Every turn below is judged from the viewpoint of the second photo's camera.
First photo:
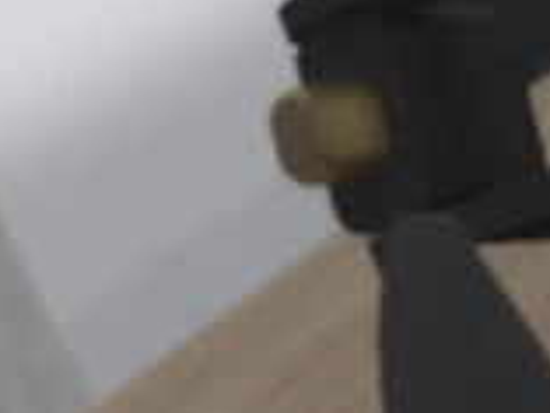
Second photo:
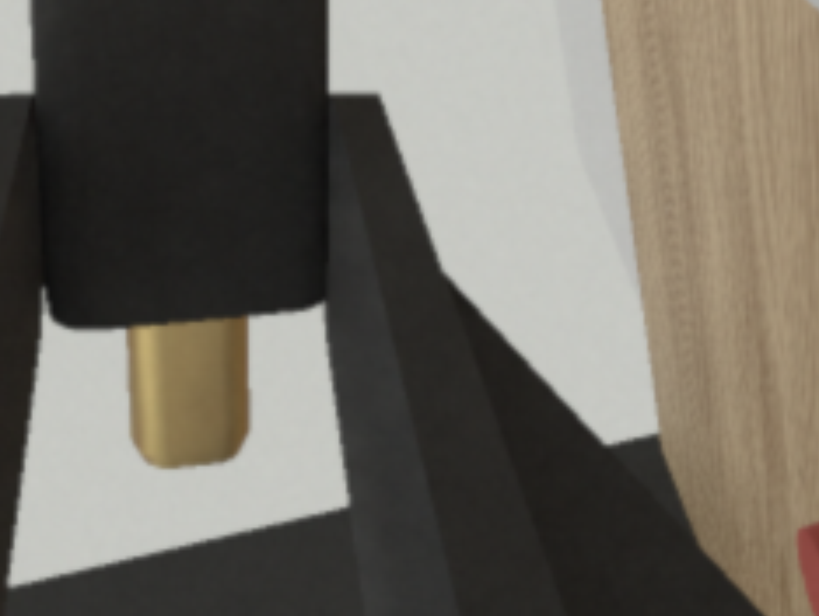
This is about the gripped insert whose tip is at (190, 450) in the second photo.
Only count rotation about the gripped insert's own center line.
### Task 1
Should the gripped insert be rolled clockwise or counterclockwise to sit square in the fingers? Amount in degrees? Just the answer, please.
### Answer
8° clockwise

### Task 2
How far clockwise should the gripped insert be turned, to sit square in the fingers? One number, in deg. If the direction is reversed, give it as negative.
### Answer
8
